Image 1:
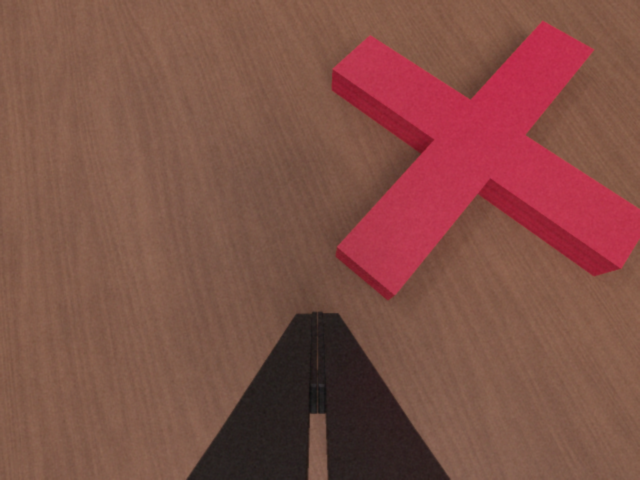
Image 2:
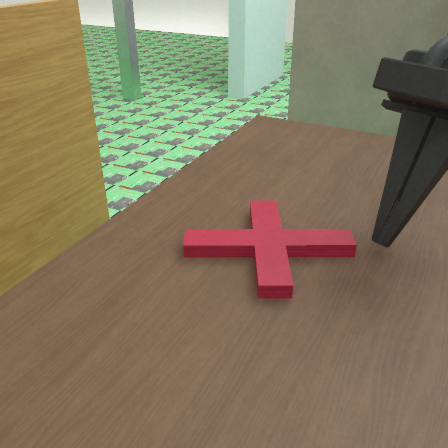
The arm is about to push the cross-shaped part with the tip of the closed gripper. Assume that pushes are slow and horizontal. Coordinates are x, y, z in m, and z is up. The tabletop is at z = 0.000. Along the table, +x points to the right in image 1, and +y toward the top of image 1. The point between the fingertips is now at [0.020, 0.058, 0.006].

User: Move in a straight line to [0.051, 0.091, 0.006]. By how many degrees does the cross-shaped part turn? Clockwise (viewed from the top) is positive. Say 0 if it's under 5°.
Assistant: 0
